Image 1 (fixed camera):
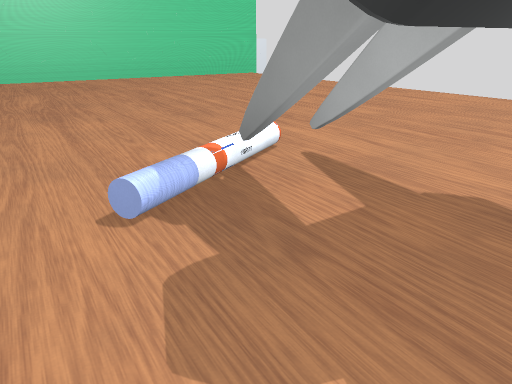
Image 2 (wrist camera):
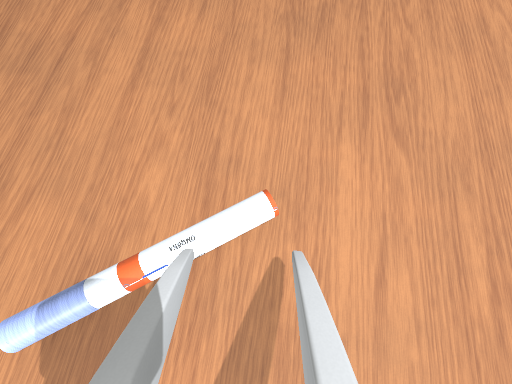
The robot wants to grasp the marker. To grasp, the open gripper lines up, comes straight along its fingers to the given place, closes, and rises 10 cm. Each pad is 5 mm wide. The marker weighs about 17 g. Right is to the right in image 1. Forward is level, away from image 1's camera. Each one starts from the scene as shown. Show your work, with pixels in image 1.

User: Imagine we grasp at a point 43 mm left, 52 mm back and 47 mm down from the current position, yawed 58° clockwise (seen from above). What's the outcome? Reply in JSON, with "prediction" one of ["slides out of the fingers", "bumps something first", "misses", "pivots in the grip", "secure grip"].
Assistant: Open fingertips: (159, 236) and (243, 251)
Their height above the table: -32 mm
Way in: a finger hits the table at (205, 222).
Answer: {"prediction": "bumps something first"}

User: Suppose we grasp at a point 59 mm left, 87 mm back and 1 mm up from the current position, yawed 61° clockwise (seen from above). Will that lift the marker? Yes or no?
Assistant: Open fingertips: (94, 166) and (194, 179)
Their height above the table: 16 mm
Way in: clear.
The fingers overlap it by 3 mm from their tips.
They meet a corner or a slope.
That's too steep for friction to hold.
Answer: No

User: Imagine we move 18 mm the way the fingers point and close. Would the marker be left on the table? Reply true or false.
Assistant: Open fingertips: (233, 152) and (295, 141)
Their height above the table: 4 mm
Way in: a finger hits the marker at (242, 140).
Answer: true

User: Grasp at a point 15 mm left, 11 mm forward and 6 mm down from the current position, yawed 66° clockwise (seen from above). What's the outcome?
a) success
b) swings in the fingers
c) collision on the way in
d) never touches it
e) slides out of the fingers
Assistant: Open fingertips: (222, 134) and (291, 141)
Their height above the table: 9 mm
Way in: clear.
The fingers overlap it by 14 mm from their tips.
Width at the pads: 15 mm
Once gripped, the pads press on it about 5° from head-on.
Weight: about 17 g
Center of mass: (216, 156)
The pads can hold that.
Answer: a

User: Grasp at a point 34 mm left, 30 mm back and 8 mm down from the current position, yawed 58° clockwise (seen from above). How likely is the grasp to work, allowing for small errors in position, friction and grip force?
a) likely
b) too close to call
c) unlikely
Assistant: Open fingertips: (178, 154) and (261, 161)
Their height above the table: 7 mm
Way in: clear.
The fingers overlap it by 17 mm from their tips.
Width at the pads: 15 mm
Once gripped, the pads press on it head-on.
Weight: about 17 g
Center of mass: (216, 156)
The pads can hold that.
Answer: a
